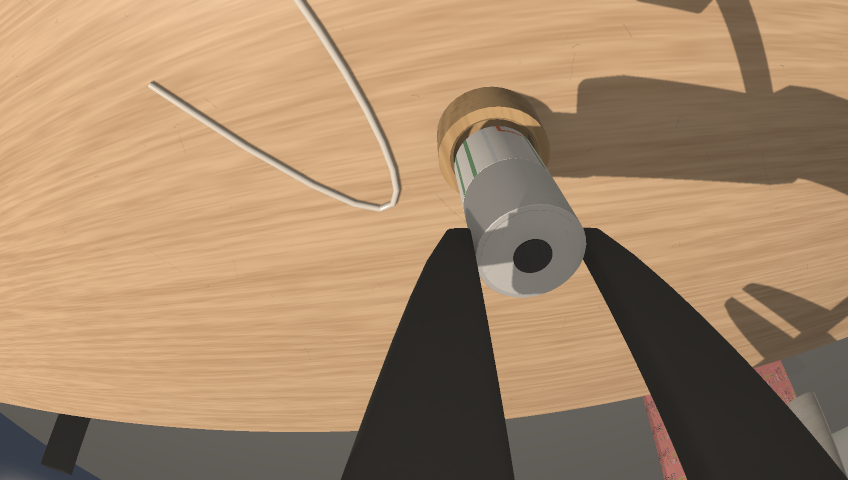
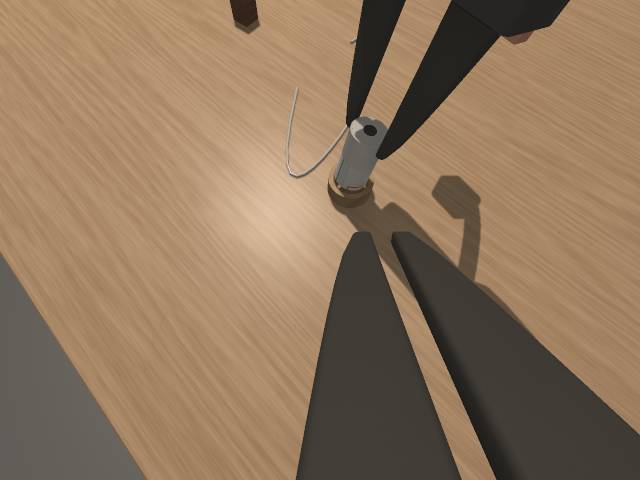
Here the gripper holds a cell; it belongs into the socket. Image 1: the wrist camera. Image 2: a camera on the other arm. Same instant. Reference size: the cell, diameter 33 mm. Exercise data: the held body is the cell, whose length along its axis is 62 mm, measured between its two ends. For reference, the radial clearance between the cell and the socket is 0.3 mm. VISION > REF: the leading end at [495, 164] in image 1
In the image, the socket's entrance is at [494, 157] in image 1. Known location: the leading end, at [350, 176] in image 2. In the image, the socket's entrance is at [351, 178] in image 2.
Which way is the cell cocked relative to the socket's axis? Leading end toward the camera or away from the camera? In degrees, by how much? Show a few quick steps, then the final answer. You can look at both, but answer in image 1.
If it were straight, the cell would be seen about 34° from end-on
It's seen about 27° from end-on
Its rear end leans 34 - 27 = 7° toward the camera, so its leading end points away from the camera
Answer: 7° away
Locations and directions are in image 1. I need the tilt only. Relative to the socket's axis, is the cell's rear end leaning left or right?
Right
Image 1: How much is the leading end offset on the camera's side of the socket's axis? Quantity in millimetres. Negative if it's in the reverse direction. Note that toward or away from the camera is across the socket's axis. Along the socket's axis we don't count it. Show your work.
Image 1: leading end at [495, 164], socket at [494, 157]
Image 2: leading end at [350, 176], socket at [351, 178]
Let g be the gap along the axis, d the offset away from image 1's camera, and s the offset to the right in image 1
s ≈ -0.5 mm
In image 1 it looks 2.8 mm out along the axis: 0.55 g + 0.84 d = 2.8
In image 2 it looks 1.4 mm out along the axis: 0.57 g - 0.74 d - 0.36 s = 1.4
Solving: g = 3.5 mm, d = 1.0 mm
Answer: -1.0
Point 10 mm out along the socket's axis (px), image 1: [498, 171]
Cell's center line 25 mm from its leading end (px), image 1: [507, 194]
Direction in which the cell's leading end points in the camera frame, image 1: [-0.04, -0.56, 0.83]
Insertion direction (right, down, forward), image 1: [0.00, -0.68, 0.73]
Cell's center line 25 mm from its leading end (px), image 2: [357, 160]
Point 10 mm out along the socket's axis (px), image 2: [352, 172]
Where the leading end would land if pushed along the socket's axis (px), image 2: [350, 178]
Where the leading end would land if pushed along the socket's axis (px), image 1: [494, 159]
